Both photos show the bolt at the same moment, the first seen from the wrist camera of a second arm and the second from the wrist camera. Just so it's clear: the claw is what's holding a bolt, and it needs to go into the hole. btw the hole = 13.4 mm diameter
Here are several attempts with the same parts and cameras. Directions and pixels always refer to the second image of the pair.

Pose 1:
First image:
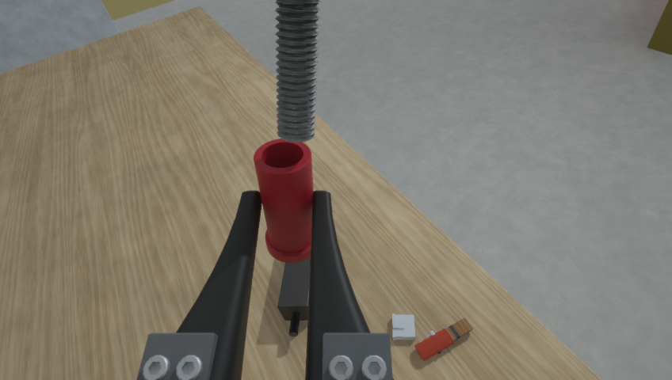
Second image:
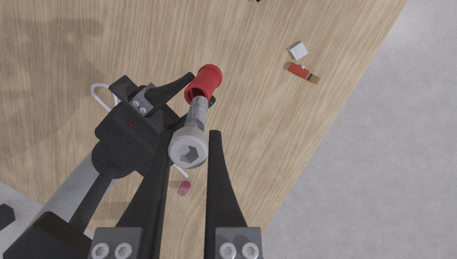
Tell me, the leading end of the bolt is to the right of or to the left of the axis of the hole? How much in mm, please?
right, 4.5 mm
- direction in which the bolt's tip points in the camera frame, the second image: [-0.01, -0.45, 0.89]
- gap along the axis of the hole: 6.3 mm

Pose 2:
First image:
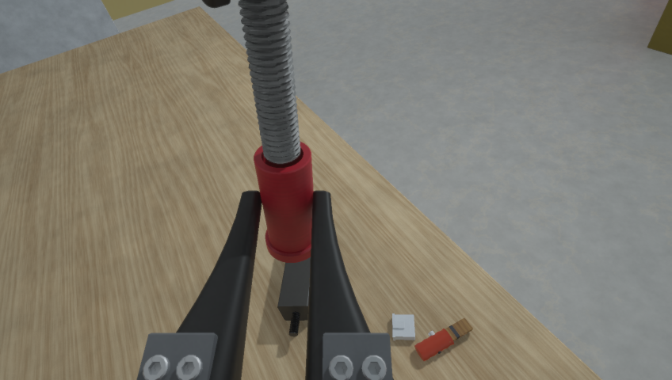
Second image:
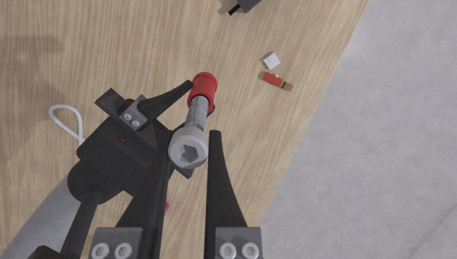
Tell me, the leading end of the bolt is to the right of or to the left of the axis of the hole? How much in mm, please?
0.0 mm
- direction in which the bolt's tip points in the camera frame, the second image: [-0.01, -0.45, 0.89]
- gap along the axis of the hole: 0.7 mm

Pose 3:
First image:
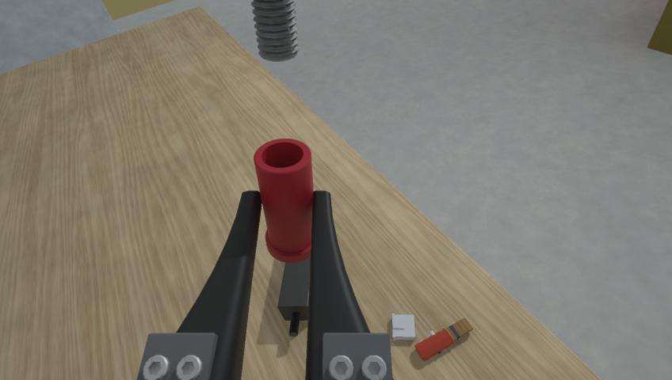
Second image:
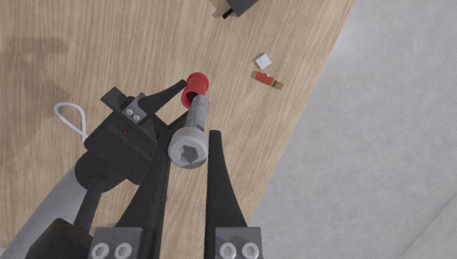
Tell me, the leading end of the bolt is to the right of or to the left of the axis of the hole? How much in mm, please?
right, 6.7 mm
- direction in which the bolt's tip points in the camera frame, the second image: [0.00, -0.47, 0.88]
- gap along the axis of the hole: 27.6 mm

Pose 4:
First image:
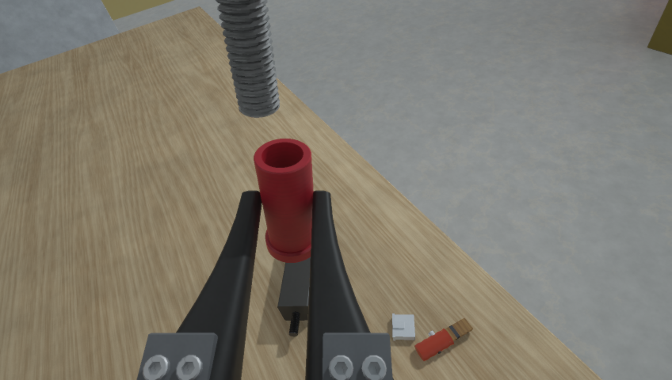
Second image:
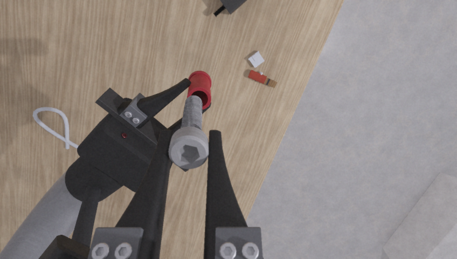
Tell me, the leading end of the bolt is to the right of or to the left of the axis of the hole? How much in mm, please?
left, 3.6 mm
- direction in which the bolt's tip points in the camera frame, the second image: [-0.09, -0.46, 0.89]
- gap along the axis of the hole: 17.2 mm

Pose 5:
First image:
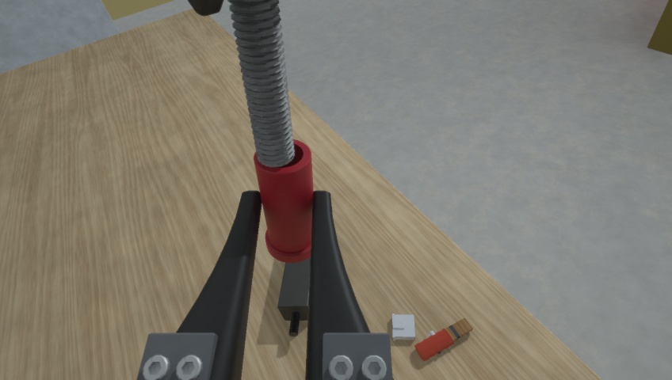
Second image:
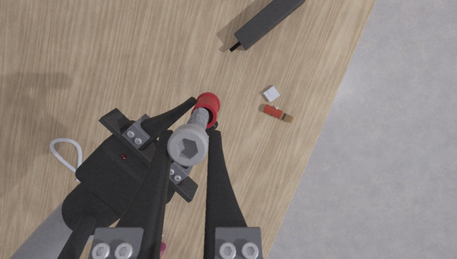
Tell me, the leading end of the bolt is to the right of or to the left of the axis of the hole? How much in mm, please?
left, 2.0 mm
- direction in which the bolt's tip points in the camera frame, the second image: [-0.01, -0.28, 0.96]
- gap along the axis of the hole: 0.2 mm
